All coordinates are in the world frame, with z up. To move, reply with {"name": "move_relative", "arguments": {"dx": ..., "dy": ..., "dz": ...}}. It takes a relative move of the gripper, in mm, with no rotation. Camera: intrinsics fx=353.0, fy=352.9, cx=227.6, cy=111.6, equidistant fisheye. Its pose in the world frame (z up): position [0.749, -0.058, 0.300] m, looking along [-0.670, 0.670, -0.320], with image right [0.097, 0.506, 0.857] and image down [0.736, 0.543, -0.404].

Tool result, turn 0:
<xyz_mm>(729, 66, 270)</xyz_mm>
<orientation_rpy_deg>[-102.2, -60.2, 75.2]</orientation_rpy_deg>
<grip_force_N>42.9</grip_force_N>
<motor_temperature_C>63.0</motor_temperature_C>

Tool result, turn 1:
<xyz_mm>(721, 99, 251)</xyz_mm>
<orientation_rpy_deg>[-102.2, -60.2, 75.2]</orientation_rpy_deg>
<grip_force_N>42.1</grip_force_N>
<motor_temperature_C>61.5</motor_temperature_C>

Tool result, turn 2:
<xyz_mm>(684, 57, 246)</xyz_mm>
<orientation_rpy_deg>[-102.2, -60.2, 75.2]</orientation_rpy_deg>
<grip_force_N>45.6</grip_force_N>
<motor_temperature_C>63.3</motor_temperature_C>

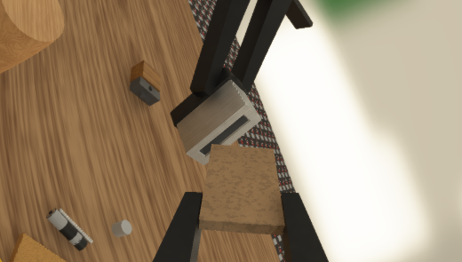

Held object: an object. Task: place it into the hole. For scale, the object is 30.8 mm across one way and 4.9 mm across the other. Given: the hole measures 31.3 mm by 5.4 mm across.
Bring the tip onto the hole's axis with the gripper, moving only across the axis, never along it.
{"name": "move_relative", "arguments": {"dx": 2, "dy": 2, "dz": -6}}
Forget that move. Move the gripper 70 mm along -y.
{"name": "move_relative", "arguments": {"dx": 0, "dy": -70, "dz": 0}}
